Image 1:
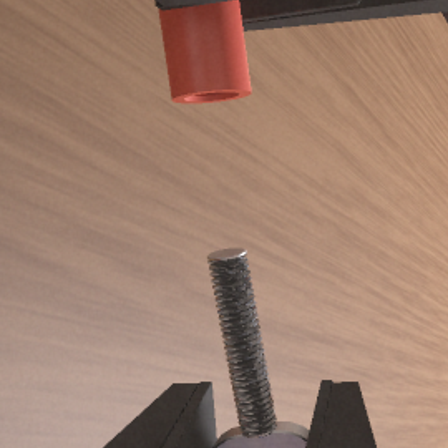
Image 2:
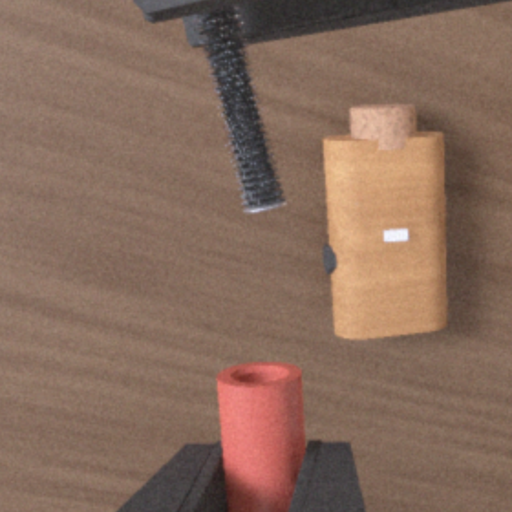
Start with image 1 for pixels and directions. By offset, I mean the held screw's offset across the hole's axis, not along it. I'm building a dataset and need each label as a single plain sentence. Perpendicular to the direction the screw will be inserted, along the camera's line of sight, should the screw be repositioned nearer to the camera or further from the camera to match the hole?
It should be repositioned further from the camera.

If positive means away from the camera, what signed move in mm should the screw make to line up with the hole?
+2.0 mm

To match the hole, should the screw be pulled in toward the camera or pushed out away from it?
Pushed out

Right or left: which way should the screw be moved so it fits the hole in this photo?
right

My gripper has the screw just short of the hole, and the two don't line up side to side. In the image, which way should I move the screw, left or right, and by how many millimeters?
Right, 1.1 mm

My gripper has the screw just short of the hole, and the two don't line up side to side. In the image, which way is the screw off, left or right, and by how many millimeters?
Left, 1.1 mm

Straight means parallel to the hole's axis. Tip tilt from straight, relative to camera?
11° toward the camera.

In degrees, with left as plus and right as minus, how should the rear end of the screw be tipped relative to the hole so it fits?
+2°
